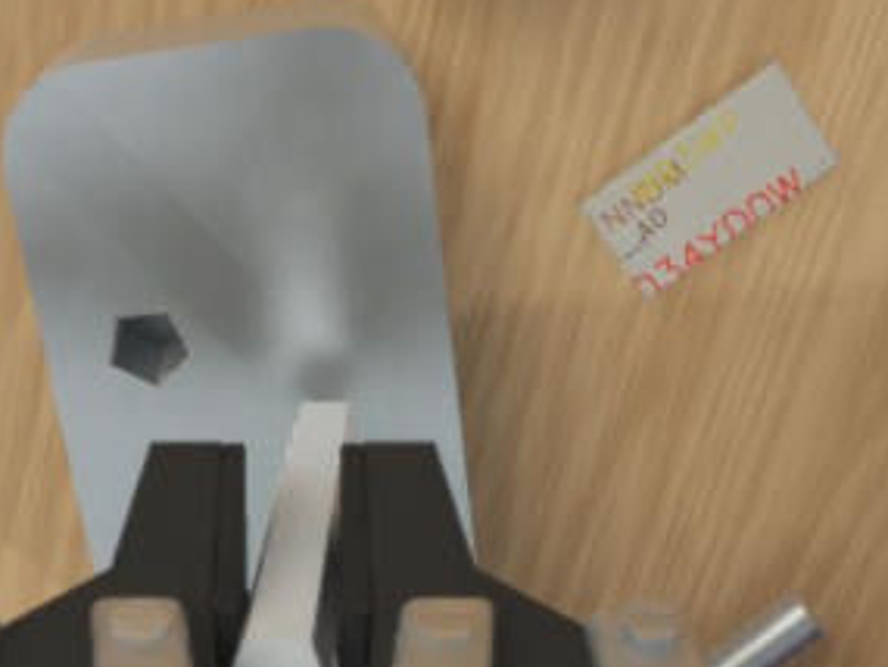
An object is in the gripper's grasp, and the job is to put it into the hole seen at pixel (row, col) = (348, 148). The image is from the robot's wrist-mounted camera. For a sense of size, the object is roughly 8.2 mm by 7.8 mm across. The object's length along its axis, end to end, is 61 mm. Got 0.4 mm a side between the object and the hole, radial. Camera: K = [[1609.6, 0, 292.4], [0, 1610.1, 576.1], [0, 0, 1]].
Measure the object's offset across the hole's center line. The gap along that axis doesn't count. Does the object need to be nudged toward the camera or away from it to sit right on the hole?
Toward it

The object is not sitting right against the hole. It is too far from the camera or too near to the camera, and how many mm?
Too far from the camera, by 4.6 mm.

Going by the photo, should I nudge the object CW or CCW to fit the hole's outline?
Nudge it 8° CCW.

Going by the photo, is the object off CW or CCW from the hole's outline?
It's off 8° CW.

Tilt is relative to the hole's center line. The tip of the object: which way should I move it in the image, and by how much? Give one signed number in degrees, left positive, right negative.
5°

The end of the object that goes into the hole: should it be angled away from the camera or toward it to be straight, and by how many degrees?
Toward the camera, 3°

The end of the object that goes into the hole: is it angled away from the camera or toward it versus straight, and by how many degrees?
Away from the camera, 3°

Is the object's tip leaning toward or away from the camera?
It's leaning away from the camera.

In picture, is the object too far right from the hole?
Yes

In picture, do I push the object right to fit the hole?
No
